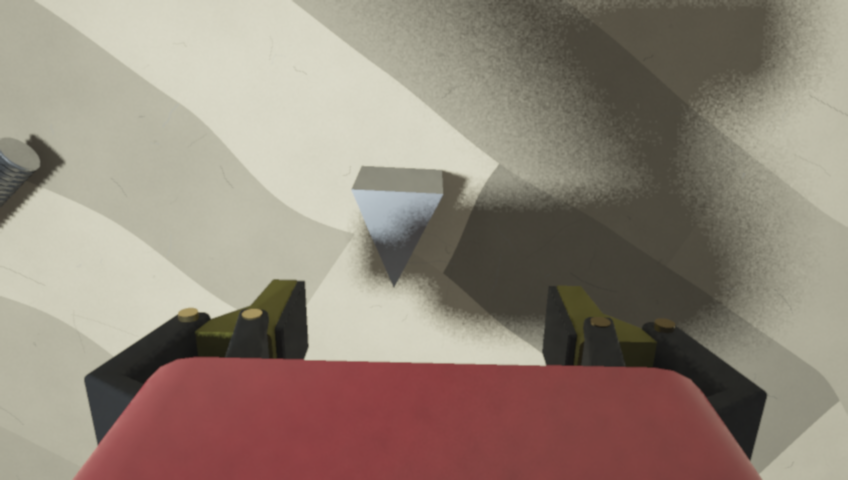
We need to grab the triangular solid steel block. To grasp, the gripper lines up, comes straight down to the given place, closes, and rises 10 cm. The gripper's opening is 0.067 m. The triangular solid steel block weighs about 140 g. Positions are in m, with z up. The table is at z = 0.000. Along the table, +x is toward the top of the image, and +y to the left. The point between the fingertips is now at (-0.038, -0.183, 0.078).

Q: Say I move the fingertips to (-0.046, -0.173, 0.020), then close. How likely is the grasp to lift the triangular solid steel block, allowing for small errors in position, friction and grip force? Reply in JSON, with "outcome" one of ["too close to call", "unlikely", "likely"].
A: {"outcome": "likely"}

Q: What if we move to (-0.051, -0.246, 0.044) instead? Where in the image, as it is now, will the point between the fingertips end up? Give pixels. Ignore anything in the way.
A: (612, 304)
